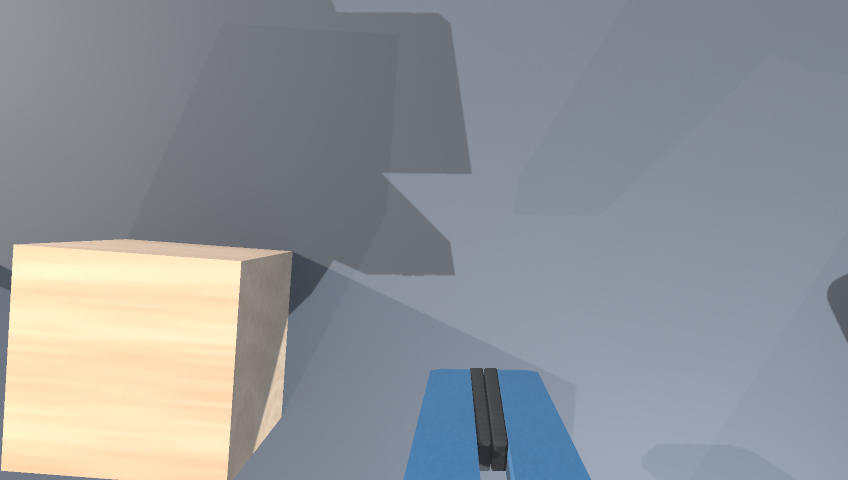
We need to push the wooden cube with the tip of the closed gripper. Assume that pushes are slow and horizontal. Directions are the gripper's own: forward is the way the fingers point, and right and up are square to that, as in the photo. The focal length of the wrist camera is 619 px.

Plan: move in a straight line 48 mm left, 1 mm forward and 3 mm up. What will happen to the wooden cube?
It slides along with almost no turn.
